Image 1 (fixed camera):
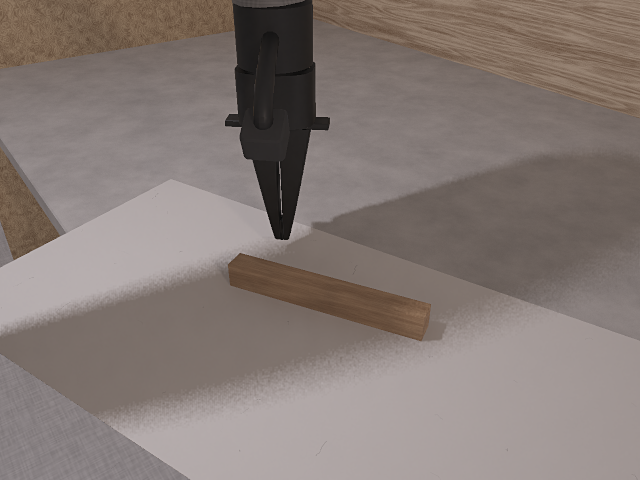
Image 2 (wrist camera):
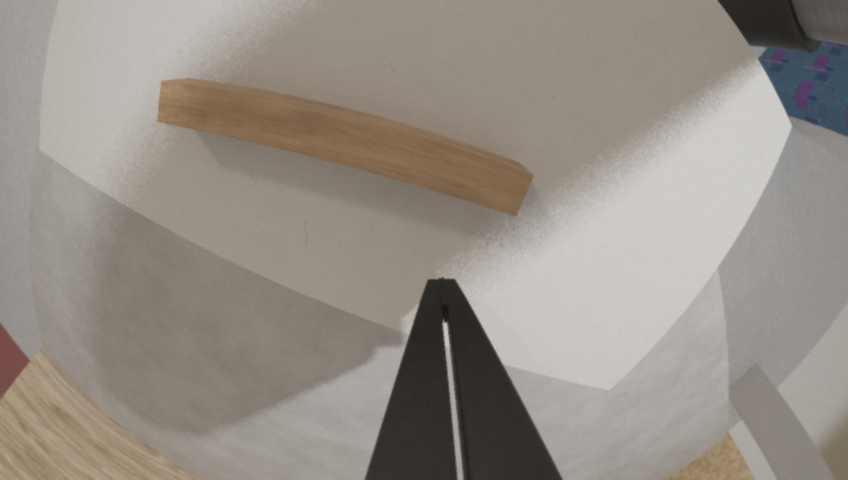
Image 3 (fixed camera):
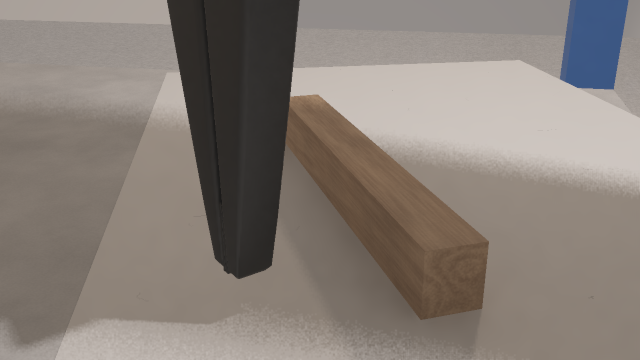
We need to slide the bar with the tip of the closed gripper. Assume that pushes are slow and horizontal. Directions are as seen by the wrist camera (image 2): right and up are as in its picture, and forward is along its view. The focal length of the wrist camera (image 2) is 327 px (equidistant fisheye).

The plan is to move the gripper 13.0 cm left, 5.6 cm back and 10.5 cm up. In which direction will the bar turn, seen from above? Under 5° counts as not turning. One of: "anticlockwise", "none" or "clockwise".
clockwise
